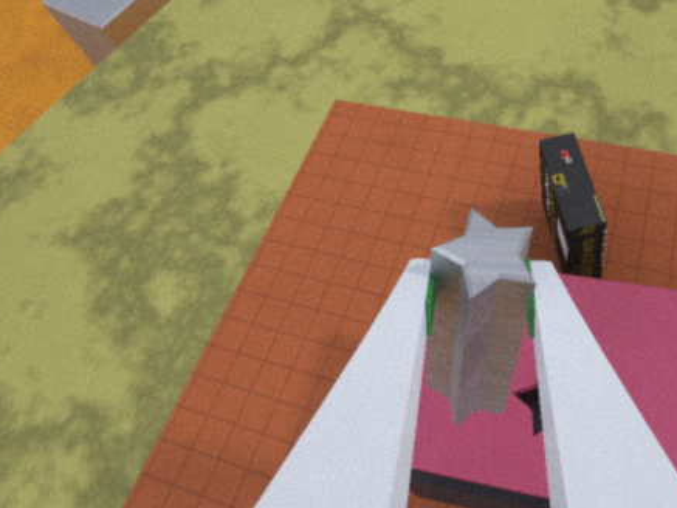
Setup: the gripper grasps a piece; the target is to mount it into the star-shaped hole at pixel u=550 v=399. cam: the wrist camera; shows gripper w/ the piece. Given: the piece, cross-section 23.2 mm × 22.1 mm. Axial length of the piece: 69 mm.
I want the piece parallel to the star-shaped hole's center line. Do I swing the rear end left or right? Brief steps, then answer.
Leading end at [468, 388]
50 mm back along its center line: [481, 296]
If it were straight, that would be at [442, 324]
The difference has a component of 39.1 px right
At about 4.35 px/mm, that's 39.1 / 4.35 = 9.0 mm
Its rear end leans asin(9.0 / 50) = 10° that way, so its leading end points left
So: left
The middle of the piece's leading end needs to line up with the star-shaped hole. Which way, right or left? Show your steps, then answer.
Leading end at [468, 388], star-shaped hole at [550, 399]
Gap along the axis ≈ 34.3 mm
Pushed straight in, it lands at [481, 418]
Its miss has a component of 70.3 px left
Scale that way ≈ 3.06 px/mm
Offset = 70.3 / 3.06 = 23.0 mm
So: right
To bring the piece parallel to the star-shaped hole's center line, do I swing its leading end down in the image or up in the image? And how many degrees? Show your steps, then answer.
Leading end at [468, 388]
50 mm back along its center line: [481, 296]
If it were straight, that would be at [442, 324]
The difference has a component of 28.9 px up in the image
At about 4.23 px/mm, that's 28.9 / 4.23 = 6.8 mm
Its rear end leans asin(6.8 / 50) = 8° that way, so its leading end points down in the image
So: up, 8 degrees
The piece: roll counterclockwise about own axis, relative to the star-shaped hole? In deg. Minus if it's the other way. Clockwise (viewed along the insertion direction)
11
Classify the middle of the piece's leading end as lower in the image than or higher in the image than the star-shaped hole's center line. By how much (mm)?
lower, 4.9 mm
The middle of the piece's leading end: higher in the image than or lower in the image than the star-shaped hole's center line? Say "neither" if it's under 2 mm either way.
lower
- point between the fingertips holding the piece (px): [480, 272]
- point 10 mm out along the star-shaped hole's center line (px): [549, 391]
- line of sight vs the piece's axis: 24 degrees
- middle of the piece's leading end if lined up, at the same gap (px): [548, 367]
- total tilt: 13 degrees
